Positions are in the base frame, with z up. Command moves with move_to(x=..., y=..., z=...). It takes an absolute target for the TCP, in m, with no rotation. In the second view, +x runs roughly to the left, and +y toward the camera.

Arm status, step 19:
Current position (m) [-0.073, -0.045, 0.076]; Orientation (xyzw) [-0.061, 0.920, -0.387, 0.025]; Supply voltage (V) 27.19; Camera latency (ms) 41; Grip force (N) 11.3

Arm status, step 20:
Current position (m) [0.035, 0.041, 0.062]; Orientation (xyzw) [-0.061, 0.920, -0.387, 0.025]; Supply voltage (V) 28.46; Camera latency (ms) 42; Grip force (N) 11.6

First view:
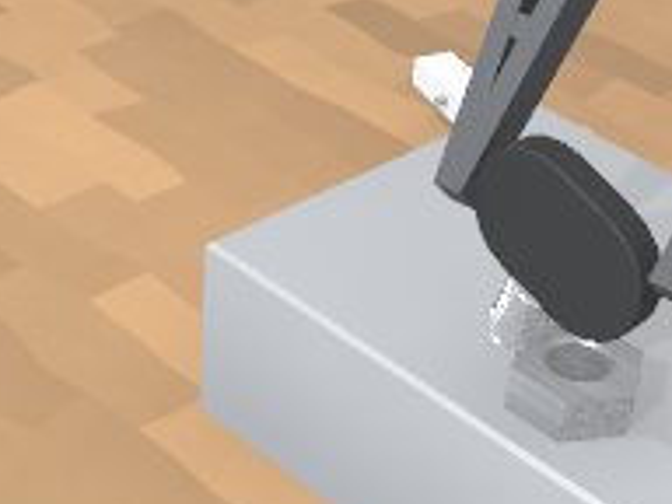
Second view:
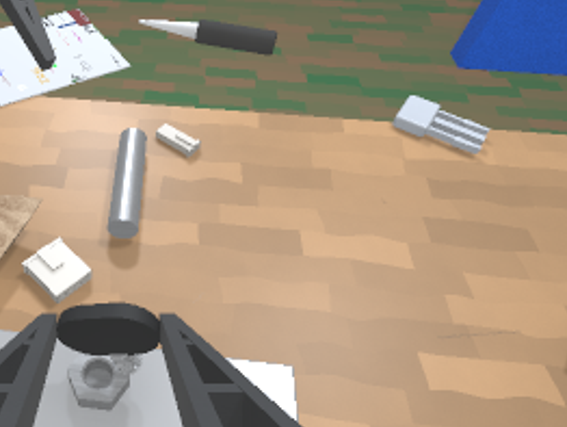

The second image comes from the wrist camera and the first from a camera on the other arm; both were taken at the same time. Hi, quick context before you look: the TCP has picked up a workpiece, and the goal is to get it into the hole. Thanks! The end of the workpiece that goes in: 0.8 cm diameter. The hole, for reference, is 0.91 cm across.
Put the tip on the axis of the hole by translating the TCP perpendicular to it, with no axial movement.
move_to(x=0.044, y=0.045, z=0.062)
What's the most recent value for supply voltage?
28.46 V
